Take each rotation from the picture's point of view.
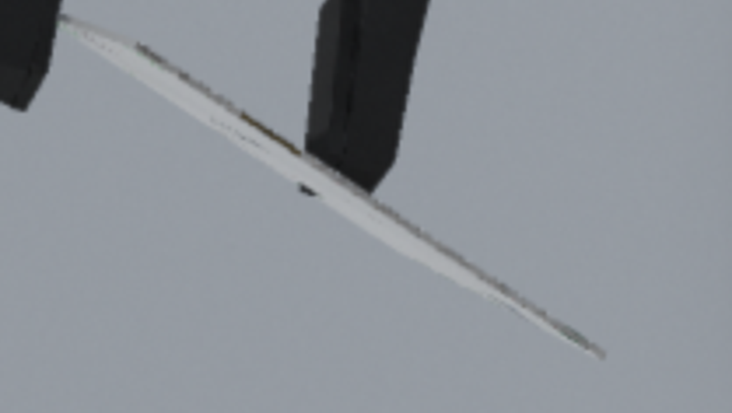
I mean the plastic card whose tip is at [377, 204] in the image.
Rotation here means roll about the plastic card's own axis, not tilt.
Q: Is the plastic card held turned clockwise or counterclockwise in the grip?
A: clockwise
